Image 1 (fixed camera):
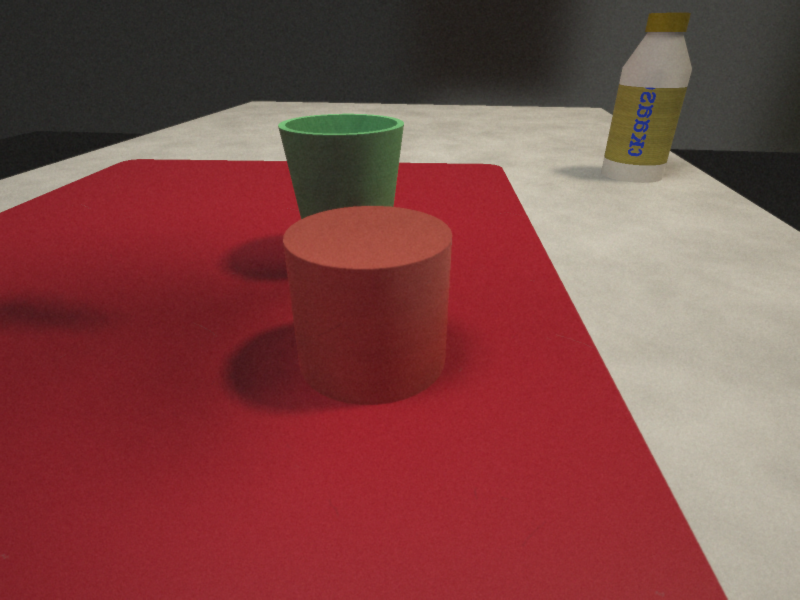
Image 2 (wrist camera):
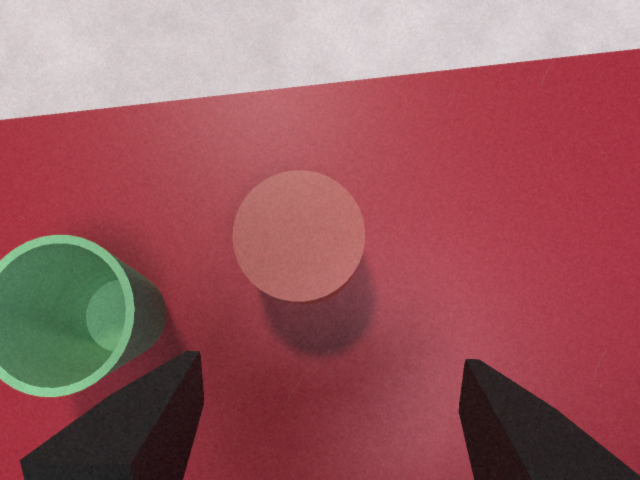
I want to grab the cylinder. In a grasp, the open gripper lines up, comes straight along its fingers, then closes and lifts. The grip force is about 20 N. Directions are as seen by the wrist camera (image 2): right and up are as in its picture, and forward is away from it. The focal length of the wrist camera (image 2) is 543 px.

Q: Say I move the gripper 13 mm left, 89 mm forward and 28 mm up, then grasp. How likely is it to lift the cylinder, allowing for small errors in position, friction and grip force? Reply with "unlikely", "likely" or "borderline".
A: borderline

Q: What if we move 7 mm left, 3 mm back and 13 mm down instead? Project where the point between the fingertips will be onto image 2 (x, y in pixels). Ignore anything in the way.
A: (307, 429)

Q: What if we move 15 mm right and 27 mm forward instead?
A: (374, 359)

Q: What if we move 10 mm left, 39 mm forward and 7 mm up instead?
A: (300, 332)

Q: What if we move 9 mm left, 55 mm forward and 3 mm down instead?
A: (304, 350)
